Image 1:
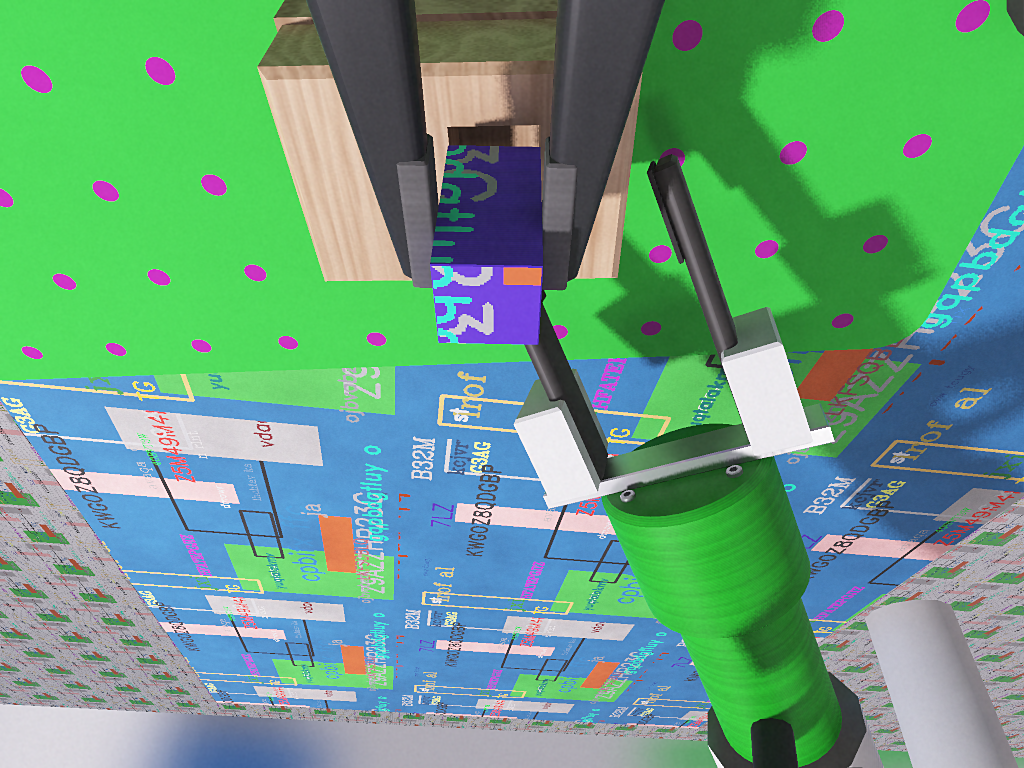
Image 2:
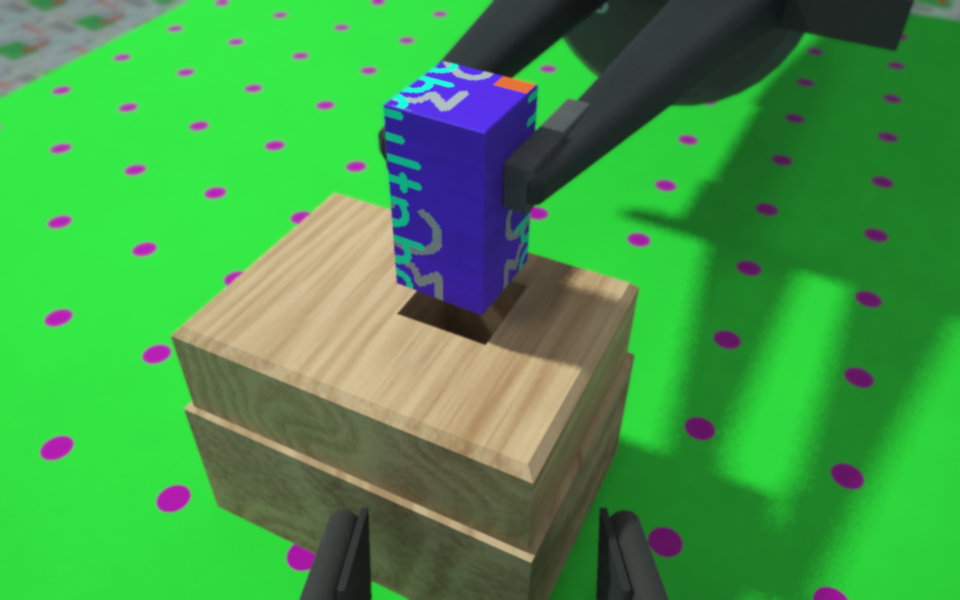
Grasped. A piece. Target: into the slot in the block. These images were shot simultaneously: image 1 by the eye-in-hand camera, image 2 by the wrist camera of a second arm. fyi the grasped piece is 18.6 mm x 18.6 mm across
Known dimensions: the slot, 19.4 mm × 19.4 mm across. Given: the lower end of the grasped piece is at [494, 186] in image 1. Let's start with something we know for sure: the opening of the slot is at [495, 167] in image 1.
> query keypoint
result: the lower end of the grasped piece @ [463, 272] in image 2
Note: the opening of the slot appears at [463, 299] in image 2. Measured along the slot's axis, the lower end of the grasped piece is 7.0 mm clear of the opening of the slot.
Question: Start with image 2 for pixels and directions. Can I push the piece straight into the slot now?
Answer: No. Twist the piece 2 deg counterclockwise, as seen from its tail end. Then push it straight in.
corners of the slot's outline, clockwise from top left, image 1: [447, 126], [540, 125], [539, 205], [455, 206]
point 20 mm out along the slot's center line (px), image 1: [492, 222]
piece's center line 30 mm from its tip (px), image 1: [489, 278]
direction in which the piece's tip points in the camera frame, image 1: [0.02, -0.76, 0.65]
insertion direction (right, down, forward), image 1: [0.02, -0.76, 0.65]
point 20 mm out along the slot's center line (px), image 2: [463, 217]
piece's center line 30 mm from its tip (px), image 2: [462, 135]
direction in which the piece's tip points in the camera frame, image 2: [-0.01, 0.76, 0.65]
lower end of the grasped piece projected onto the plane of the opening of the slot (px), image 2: [463, 299]
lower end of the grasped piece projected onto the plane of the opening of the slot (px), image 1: [495, 167]
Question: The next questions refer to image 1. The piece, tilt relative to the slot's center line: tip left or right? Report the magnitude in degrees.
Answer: 0 deg
